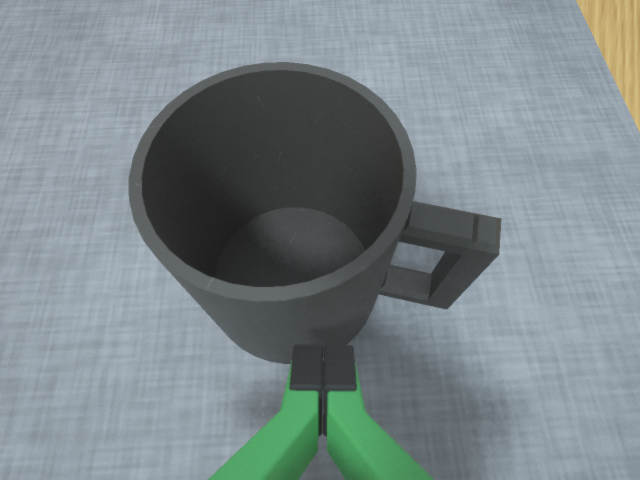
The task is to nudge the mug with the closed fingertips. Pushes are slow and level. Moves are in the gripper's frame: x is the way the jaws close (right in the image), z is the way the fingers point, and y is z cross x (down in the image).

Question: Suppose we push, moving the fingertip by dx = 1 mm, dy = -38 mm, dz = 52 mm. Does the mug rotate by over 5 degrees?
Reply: Yes

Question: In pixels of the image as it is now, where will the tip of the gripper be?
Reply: [327, 175]

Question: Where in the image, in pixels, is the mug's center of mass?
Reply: [302, 246]

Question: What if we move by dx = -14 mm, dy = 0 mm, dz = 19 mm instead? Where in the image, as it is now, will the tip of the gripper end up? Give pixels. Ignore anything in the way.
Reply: [279, 323]
